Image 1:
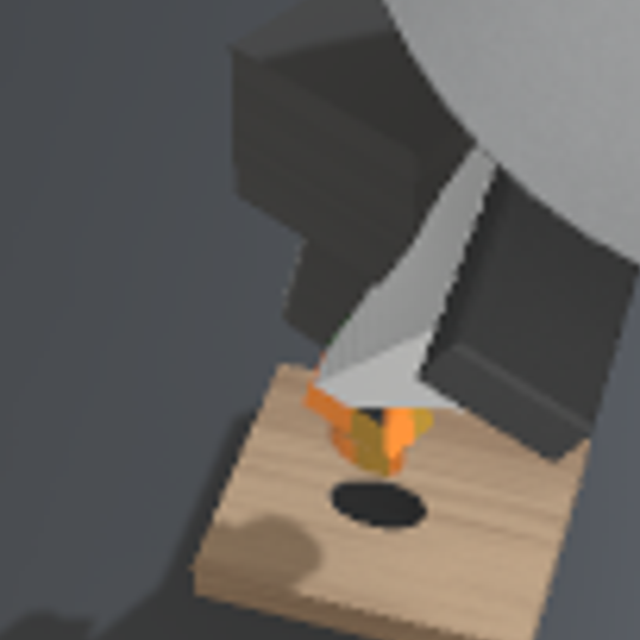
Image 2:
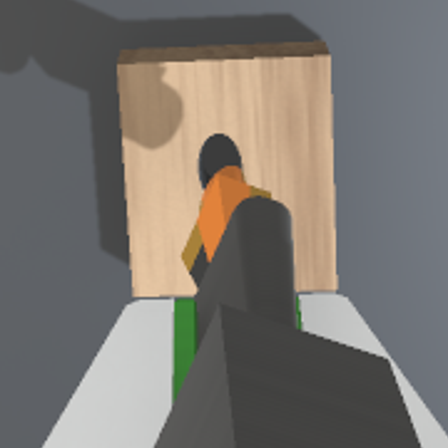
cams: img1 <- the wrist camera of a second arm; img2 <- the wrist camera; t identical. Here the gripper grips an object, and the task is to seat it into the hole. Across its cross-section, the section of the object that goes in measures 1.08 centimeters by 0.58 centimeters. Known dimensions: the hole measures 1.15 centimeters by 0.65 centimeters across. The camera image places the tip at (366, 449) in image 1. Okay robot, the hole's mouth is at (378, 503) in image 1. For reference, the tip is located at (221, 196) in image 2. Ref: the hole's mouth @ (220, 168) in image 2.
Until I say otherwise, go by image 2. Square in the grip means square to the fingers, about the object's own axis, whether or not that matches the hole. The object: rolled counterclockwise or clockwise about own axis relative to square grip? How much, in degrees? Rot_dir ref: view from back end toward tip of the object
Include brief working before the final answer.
Across its tip, its midline runs from (204, 190) to (239, 202)
Square in the fingers, that would run from (203, 198) to (240, 195)
So it's rolled about 25° clockwise
=> Clockwise, 25 deg
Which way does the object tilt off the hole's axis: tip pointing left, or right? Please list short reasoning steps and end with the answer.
Tip at (221, 196)
30 mm back along its center line: (247, 376)
If it were straight, that would be at (227, 376)
The difference has a component of 20.6 px right
At about 9.71 px/mm, that's 20.6 / 9.71 = 2.1 mm
Its back end leans asin(2.1 / 30) = 4° that way, so its tip points left
=> Left
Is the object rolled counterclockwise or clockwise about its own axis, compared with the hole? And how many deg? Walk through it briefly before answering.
Across its tip, its midline runs from (204, 190) to (239, 202)
Matched to the hole, that would run from (203, 198) to (240, 195)
So it's rolled about 25° clockwise
=> Clockwise, 25 deg
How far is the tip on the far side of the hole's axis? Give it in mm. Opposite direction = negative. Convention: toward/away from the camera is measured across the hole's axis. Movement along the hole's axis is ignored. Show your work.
Image 2: tip at (221, 196), hole at (220, 168)
Image 1: tip at (366, 449), hole at (378, 503)
Let g be the gap along the axis, d the offset away from image 2's camera, and s the offset to the right in image 2
s ≈ 0.2 mm
In image 2 it looks 3.7 mm out along the axis: 0.53 g + 0.85 d = 3.7
In image 1 it looks 6.2 mm out along the axis: 0.6 g - 0.23 d + 0.76 s = 6.2
Solving: g = 9.5 mm, d = -1.6 mm
=> -1.6
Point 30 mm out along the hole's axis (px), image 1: (380, 333)
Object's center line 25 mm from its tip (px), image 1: (373, 289)
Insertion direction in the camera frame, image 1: [0.01, 0.60, 0.80]
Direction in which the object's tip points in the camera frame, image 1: [-0.02, 0.66, 0.75]
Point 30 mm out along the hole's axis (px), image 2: (224, 318)
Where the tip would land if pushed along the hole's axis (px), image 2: (220, 159)
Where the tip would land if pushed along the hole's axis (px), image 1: (365, 499)
